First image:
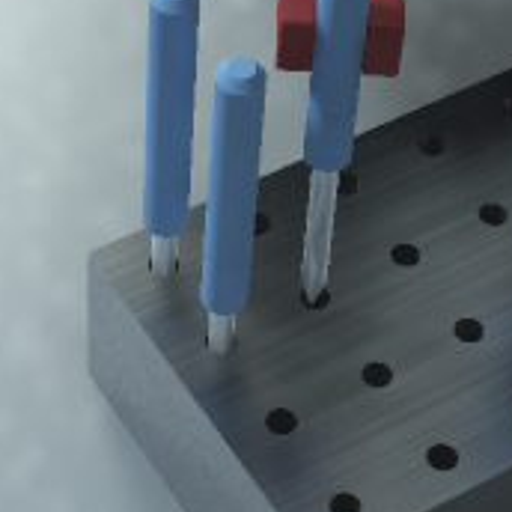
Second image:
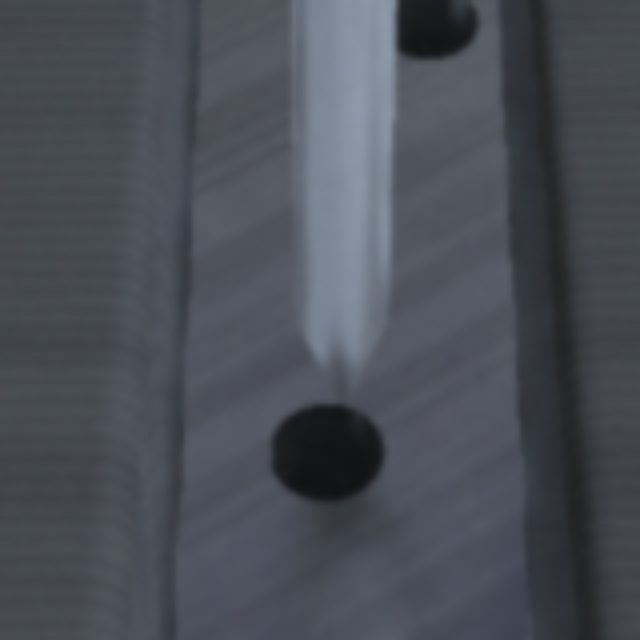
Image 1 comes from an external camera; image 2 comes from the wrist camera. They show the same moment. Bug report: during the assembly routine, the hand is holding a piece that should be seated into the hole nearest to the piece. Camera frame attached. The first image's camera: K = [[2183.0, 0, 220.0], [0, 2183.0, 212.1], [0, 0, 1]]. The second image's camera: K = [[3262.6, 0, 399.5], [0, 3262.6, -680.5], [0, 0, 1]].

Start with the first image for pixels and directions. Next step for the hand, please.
Tilt the piece's back end 3 degrees closer to the camera, pivoting on its tip. Shift the piece 1 mm right and 3 mm farther from the camera. Then push it straight in.
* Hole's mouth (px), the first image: [315, 297]
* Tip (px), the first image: [311, 302]
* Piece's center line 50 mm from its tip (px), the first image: [330, 120]
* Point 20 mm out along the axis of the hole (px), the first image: [323, 232]
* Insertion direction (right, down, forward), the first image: [-0.04, 0.65, 0.76]
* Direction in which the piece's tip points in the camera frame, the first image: [-0.04, 0.69, 0.73]
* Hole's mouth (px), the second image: [326, 451]
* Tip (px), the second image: [342, 394]
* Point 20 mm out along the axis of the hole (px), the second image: [323, 193]
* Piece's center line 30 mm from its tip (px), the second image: [343, 15]
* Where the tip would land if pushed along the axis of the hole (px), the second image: [342, 411]
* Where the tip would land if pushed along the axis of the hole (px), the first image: [310, 306]
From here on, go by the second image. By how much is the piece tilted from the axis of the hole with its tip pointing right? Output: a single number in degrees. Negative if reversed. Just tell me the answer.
0
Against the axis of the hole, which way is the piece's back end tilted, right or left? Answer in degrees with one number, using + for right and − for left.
0
